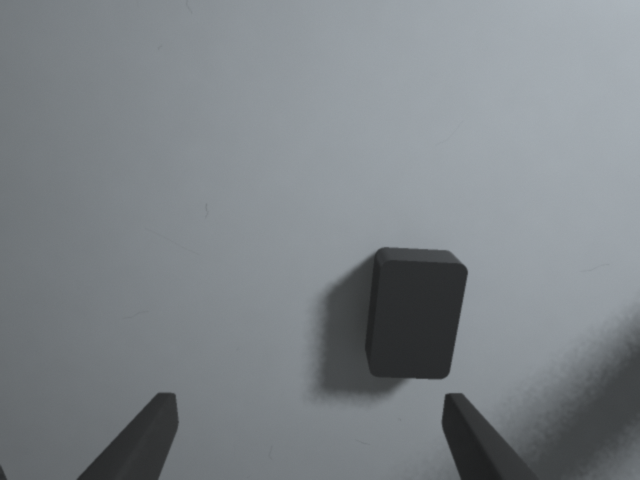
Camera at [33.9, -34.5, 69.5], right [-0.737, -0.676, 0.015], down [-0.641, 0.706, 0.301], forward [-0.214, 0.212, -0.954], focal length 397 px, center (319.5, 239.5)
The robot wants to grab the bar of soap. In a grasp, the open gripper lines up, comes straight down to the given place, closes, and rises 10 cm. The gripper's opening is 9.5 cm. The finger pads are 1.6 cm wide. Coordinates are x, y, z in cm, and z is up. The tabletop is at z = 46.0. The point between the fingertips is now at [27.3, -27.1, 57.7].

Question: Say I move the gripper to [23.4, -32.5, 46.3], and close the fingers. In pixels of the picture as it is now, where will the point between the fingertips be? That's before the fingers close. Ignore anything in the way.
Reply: [416, 259]

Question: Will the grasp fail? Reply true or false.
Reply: false
